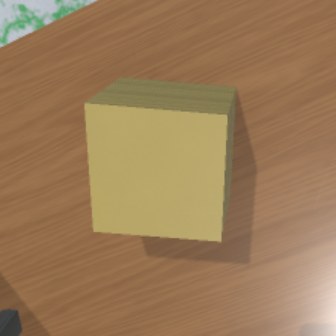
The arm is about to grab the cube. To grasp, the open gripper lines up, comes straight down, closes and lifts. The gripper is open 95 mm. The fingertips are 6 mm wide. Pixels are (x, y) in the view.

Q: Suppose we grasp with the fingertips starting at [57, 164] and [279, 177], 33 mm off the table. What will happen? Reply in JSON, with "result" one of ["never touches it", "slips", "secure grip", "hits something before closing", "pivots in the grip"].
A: {"result": "secure grip"}
